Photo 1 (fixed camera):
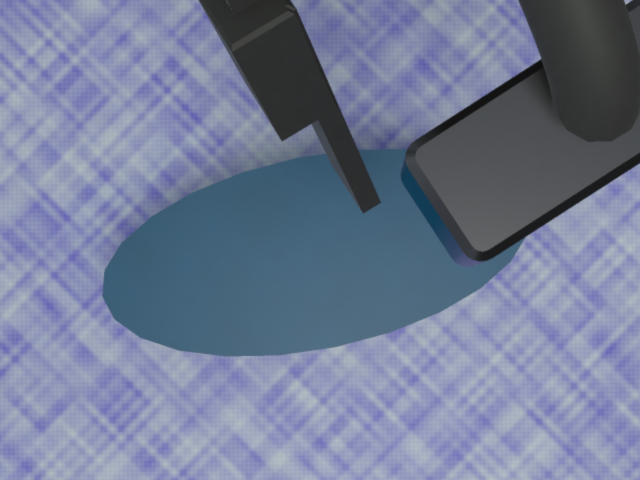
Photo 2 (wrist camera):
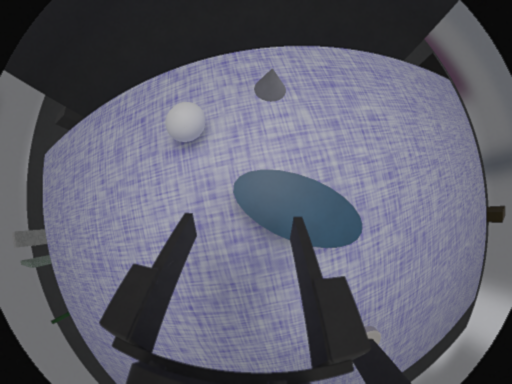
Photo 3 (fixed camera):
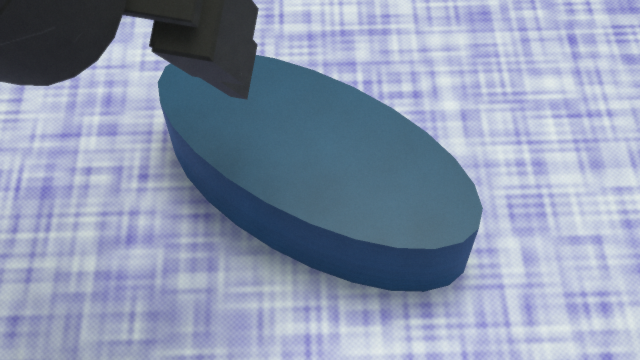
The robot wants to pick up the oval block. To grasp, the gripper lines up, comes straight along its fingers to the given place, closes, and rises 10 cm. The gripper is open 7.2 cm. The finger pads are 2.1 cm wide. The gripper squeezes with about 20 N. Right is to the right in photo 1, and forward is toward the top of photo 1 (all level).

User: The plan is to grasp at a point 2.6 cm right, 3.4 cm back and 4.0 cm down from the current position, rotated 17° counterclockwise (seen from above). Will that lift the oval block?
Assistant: No

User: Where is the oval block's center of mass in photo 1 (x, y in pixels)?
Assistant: (316, 252)
